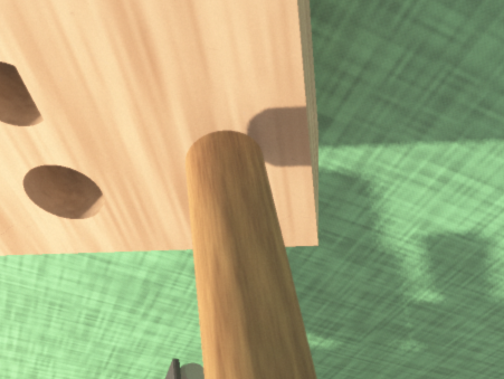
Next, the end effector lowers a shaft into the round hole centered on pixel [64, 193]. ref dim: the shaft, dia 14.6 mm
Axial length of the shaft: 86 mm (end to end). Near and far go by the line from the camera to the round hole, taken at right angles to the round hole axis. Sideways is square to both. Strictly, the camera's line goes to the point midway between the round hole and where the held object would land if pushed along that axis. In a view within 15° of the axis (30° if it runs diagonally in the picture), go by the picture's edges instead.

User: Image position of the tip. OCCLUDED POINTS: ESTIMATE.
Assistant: (224, 158)
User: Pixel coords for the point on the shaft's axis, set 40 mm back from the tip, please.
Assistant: (254, 338)
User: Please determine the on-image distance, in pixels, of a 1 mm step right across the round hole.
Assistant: 5.0
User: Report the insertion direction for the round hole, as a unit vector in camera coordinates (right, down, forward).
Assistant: [0.02, -0.75, 0.67]
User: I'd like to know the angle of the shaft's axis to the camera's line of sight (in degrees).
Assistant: 39.7°
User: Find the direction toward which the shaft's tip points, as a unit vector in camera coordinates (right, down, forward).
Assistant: [-0.21, -0.71, 0.67]
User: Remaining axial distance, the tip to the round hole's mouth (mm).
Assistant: 5.2 mm
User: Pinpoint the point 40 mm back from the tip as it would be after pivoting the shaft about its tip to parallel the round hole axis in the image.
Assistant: (190, 347)
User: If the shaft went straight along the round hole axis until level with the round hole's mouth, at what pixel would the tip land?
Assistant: (227, 140)
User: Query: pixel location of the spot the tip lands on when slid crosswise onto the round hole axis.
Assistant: (56, 210)
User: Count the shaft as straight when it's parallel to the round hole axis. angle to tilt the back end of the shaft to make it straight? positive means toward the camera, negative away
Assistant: -6.8°
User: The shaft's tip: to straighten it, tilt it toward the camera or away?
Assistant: Toward, by 6.8°.
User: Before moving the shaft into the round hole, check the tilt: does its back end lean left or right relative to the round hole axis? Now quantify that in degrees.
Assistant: Right, 11.1°
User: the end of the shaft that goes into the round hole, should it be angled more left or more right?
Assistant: right
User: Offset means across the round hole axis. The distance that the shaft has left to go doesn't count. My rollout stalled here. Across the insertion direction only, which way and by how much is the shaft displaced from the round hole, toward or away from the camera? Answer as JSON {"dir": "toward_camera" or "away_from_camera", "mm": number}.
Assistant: {"dir": "toward_camera", "mm": 29.6}
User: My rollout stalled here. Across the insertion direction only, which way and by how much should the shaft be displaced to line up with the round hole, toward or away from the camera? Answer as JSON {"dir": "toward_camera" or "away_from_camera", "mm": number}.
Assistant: {"dir": "away_from_camera", "mm": 29.6}
